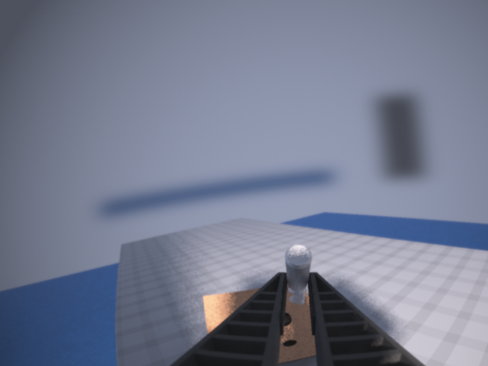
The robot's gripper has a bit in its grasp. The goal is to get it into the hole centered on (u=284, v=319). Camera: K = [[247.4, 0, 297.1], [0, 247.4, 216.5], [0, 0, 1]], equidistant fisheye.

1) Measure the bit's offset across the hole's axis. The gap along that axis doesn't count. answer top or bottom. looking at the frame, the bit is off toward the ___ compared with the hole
top
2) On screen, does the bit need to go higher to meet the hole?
No
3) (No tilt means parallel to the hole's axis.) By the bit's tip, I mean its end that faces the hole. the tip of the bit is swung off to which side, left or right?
right
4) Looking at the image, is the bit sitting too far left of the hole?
No
